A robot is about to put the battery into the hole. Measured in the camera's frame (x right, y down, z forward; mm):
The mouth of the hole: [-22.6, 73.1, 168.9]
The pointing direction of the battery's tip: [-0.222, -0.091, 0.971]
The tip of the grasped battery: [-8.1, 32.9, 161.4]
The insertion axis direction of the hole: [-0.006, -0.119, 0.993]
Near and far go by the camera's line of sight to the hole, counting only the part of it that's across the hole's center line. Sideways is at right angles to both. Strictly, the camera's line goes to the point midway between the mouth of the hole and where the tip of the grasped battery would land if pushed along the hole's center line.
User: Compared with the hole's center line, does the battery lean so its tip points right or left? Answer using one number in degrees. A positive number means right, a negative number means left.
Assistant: -12

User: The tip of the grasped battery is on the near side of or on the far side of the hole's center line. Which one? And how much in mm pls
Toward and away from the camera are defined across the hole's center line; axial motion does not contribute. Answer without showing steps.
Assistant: near side, 42.8 mm

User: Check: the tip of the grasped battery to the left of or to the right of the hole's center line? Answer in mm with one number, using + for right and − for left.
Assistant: 6.2

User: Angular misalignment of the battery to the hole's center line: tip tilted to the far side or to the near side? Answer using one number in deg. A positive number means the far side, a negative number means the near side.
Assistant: 4
